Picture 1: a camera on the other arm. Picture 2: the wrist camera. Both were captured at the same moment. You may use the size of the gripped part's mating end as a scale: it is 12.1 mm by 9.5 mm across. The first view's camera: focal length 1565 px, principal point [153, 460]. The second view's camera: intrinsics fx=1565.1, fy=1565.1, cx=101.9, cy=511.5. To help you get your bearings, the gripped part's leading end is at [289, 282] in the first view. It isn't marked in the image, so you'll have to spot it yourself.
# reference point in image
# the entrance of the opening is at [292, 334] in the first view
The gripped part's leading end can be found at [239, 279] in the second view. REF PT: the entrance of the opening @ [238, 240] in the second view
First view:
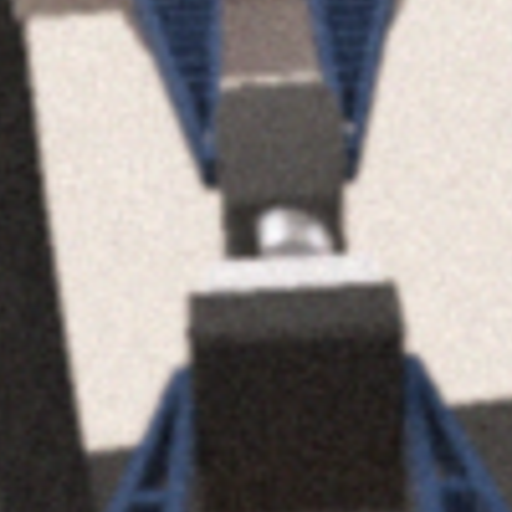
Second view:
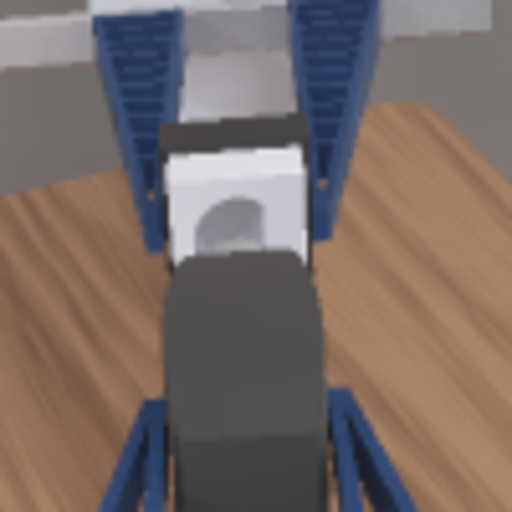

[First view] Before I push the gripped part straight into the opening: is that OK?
Yes. It's lined up and straight, so guide it straight in.
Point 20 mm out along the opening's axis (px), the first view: [287, 270]
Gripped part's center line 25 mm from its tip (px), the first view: [283, 212]
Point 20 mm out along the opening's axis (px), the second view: [241, 293]
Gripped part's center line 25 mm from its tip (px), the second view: [243, 353]
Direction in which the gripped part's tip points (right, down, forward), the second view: [0.05, -0.50, 0.86]
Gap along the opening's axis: 15.4 mm
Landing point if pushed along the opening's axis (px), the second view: [237, 239]
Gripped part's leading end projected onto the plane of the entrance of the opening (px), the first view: [293, 332]
